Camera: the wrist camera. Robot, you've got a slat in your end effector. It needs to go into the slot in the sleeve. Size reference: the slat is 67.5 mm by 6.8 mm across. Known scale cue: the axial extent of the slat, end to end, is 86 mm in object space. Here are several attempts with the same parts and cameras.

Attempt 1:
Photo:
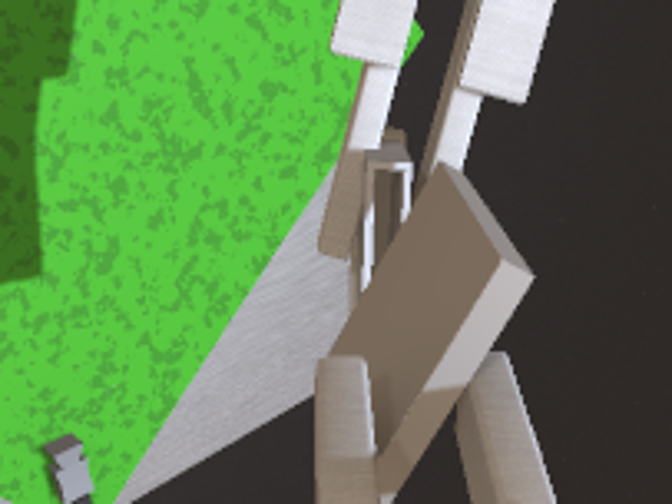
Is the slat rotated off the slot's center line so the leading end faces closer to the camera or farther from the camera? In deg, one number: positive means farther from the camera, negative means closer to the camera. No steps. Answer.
0
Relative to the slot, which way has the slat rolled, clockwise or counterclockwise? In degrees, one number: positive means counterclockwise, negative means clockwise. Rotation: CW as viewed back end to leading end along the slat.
-27
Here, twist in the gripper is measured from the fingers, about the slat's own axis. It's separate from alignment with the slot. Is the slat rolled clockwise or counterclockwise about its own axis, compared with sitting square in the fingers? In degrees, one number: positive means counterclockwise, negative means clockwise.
-30

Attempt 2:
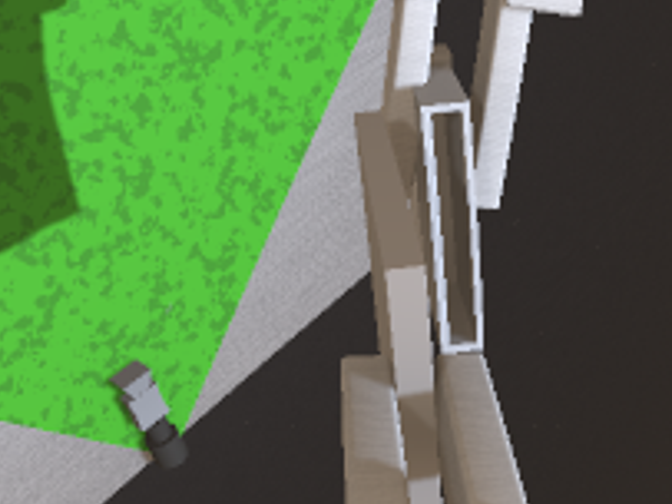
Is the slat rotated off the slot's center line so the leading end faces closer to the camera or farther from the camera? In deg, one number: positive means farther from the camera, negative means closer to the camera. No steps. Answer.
2
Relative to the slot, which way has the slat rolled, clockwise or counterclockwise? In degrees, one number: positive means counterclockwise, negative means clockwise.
-1
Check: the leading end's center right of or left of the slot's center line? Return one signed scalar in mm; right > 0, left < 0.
-19
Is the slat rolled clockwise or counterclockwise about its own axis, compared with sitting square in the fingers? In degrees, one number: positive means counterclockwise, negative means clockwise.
5

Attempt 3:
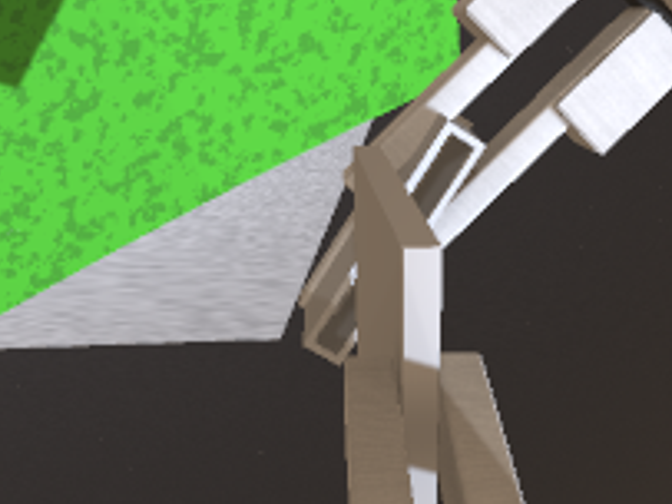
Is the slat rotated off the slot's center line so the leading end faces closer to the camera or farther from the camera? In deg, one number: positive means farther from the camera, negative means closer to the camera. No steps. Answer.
-3
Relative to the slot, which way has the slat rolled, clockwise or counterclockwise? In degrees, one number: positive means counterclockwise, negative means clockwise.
33
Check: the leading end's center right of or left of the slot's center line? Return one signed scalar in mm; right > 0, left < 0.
-8
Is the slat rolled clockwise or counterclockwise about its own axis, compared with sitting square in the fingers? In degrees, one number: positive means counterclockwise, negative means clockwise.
0

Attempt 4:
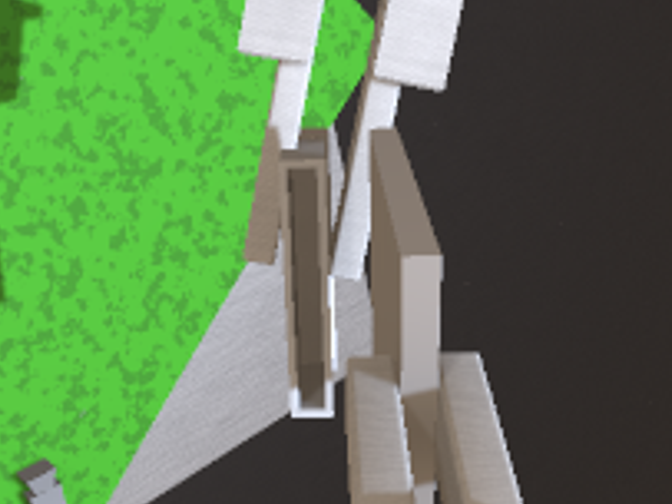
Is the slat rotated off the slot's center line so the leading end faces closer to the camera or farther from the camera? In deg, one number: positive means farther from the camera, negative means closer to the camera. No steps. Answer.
-6
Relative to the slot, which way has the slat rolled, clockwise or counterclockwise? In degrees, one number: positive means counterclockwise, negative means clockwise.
0
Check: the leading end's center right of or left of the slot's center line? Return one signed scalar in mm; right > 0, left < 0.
21
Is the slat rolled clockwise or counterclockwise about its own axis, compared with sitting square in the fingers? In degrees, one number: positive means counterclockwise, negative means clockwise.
0

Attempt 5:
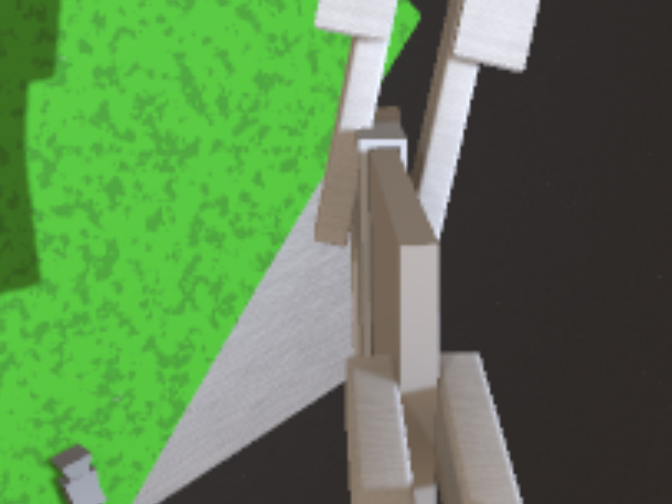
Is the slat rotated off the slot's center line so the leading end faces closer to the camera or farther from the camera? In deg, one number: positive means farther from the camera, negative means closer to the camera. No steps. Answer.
0
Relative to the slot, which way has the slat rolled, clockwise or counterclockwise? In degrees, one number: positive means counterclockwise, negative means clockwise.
0
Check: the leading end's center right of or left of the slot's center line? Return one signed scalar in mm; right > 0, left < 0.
0
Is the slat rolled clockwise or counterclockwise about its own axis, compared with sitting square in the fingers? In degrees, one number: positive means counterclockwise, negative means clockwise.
0

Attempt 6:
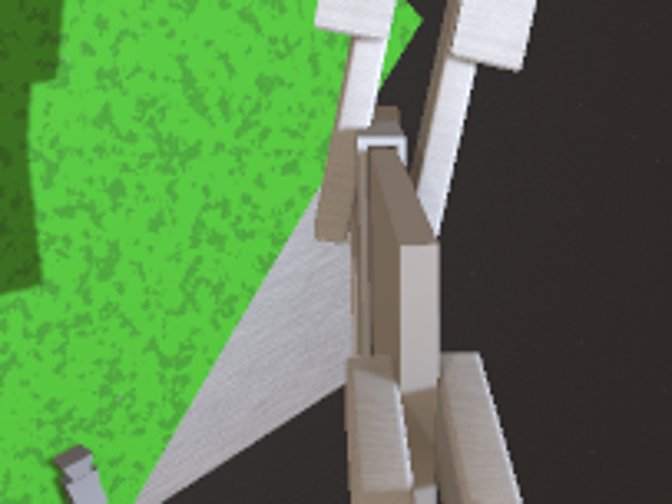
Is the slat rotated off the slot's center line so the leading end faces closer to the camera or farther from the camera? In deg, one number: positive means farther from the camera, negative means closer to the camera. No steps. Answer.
0
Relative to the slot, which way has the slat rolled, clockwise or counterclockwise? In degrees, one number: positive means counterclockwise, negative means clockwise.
0
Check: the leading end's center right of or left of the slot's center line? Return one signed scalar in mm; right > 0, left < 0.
0
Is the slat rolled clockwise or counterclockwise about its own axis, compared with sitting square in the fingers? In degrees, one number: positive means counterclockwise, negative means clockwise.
0

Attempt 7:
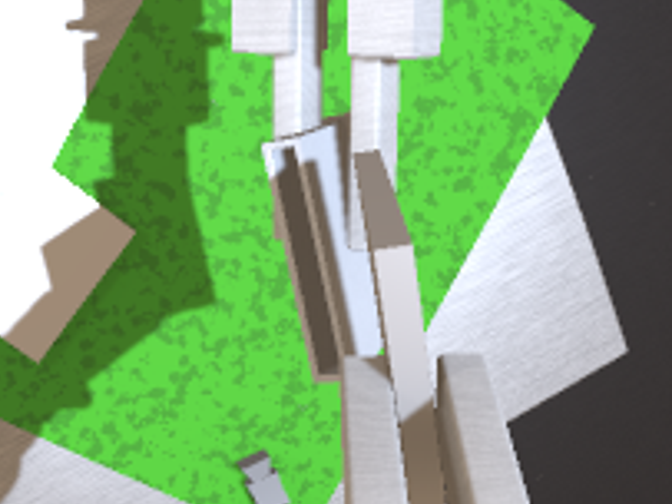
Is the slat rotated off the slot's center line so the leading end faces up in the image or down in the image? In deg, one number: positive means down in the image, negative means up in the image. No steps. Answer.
0
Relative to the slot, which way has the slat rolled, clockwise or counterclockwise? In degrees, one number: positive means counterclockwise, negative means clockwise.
-3
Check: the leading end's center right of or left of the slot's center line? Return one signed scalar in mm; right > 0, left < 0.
29
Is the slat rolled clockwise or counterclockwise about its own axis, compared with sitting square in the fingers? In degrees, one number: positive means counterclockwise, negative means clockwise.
7

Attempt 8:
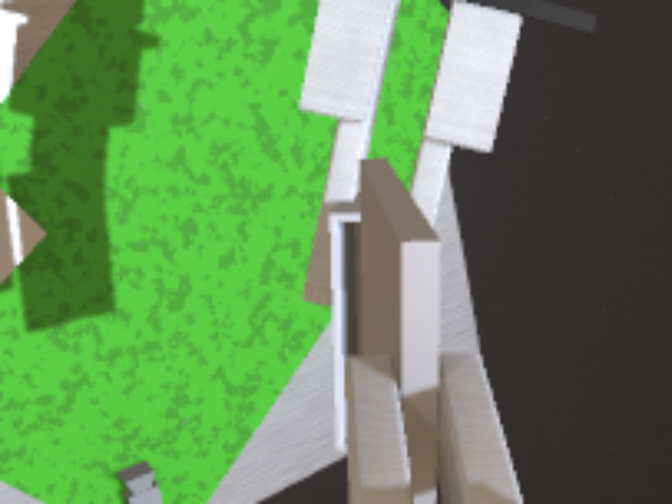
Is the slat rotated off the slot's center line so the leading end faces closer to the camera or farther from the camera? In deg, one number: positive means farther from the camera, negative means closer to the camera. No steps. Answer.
4
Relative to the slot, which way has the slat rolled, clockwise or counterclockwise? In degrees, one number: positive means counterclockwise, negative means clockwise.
0
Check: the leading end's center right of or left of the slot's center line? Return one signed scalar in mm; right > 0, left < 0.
0
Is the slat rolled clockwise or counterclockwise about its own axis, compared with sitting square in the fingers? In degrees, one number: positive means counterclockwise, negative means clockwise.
0
